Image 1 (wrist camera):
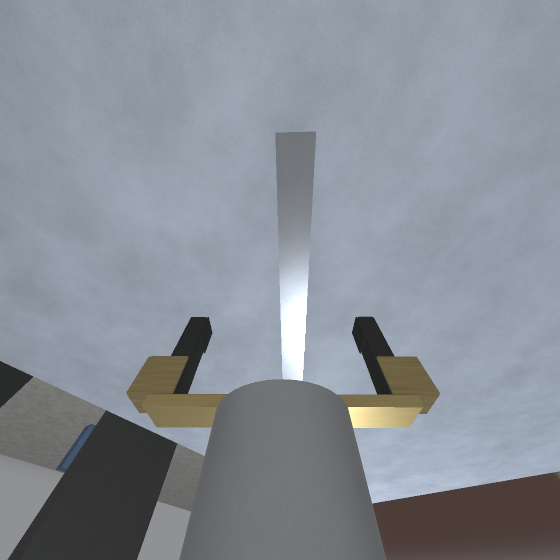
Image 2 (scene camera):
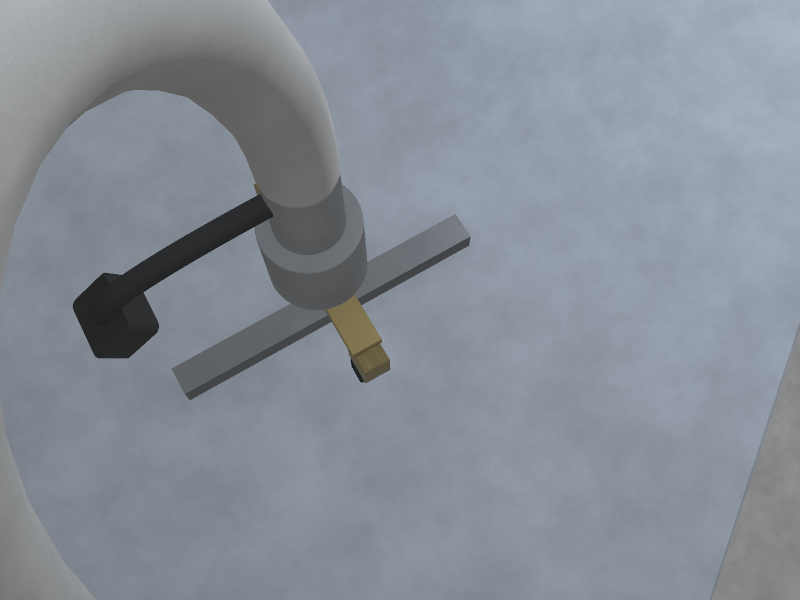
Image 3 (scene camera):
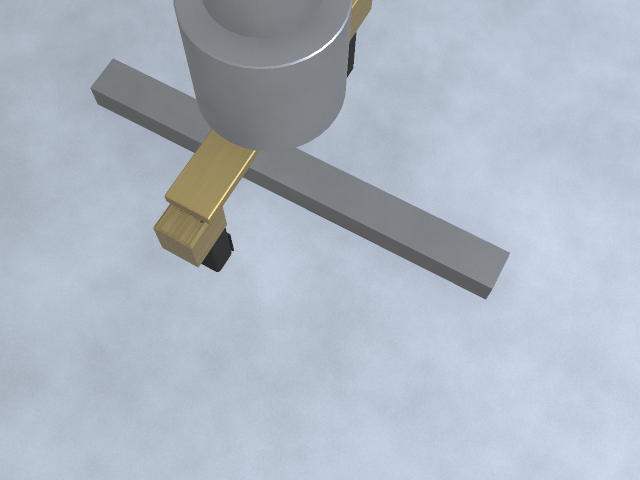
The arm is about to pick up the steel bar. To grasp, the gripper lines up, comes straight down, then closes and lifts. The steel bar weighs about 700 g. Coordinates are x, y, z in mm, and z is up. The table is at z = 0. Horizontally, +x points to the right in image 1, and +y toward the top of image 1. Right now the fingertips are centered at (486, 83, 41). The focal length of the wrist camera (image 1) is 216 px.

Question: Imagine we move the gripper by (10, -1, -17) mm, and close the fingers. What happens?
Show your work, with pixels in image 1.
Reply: Open fingertips: (228, 311) and (359, 310)
Their height above the table: 24 mm
Way in: clear.
Between the pads: nothing. They close 8 mm short of it.
Answer: The fingers miss it, and close on air.

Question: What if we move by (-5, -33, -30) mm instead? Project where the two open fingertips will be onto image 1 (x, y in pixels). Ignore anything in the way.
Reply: (220, 328) and (333, 328)

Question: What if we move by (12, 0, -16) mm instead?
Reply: (231, 310) and (362, 310)

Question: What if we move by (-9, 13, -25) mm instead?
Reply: (206, 290) and (337, 290)

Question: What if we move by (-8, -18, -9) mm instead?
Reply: (207, 332) and (336, 332)
